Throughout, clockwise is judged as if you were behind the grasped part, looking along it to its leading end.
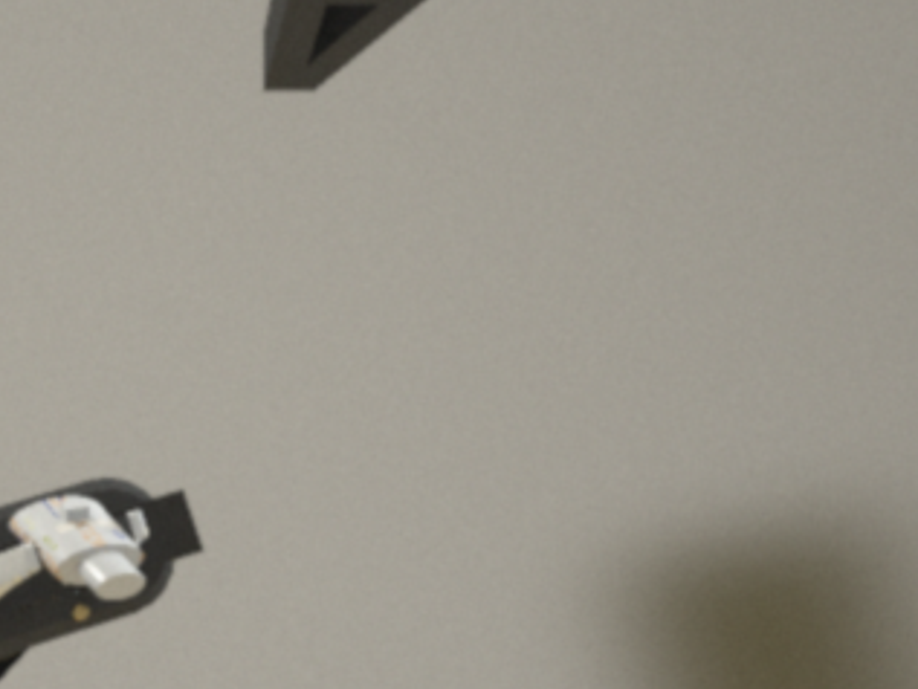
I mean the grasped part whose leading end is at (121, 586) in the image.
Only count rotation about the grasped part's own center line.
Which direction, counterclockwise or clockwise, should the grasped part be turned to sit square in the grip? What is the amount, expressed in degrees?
Clockwise, 9°
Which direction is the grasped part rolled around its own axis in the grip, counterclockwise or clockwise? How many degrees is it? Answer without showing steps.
Counterclockwise, 9°
